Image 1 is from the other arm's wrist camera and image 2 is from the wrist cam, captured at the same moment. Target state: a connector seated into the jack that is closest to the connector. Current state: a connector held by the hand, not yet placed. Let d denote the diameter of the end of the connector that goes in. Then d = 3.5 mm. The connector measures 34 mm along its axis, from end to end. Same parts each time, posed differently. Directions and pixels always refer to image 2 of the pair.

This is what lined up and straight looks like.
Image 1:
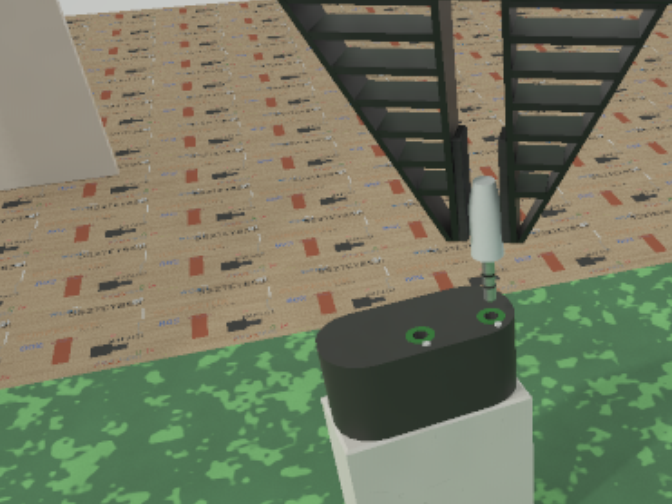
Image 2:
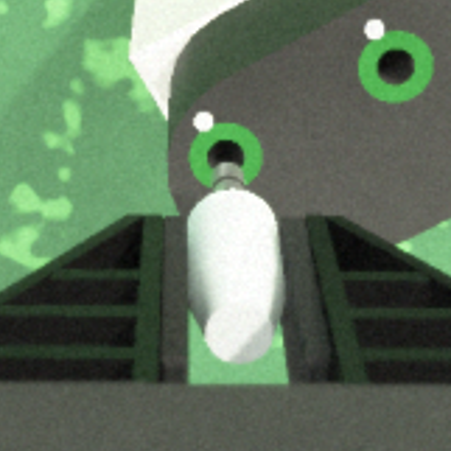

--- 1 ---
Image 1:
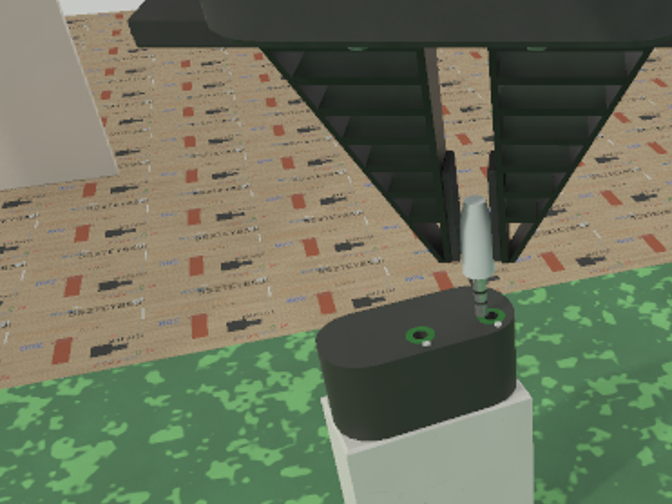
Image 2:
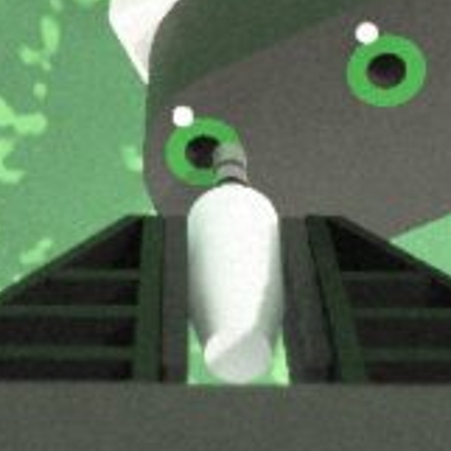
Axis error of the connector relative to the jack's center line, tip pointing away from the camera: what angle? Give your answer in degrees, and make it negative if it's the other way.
0.0
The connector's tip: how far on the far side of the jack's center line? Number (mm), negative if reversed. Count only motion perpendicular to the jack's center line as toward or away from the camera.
0.3
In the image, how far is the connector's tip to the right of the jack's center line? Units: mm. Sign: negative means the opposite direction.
2.6
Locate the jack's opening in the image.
(204, 152)

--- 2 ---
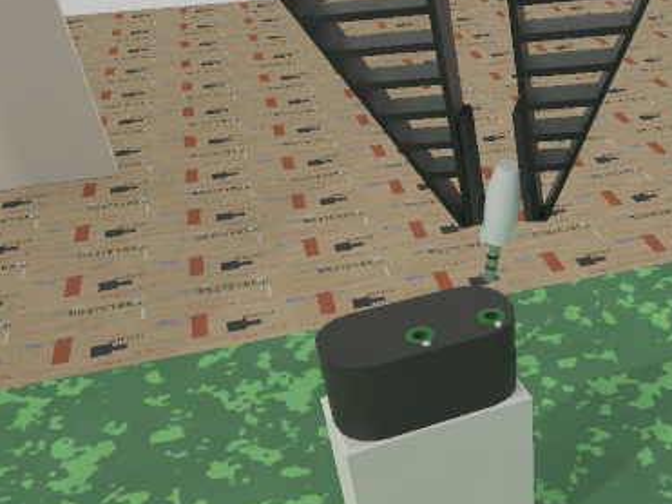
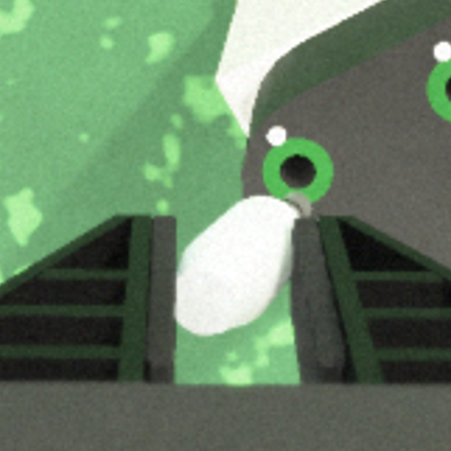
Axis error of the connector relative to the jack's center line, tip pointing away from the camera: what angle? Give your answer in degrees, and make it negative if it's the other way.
5.8
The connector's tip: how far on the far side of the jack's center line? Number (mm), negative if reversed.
-0.3
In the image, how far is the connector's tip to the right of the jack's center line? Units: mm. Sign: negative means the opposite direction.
0.1
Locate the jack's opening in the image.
(297, 171)
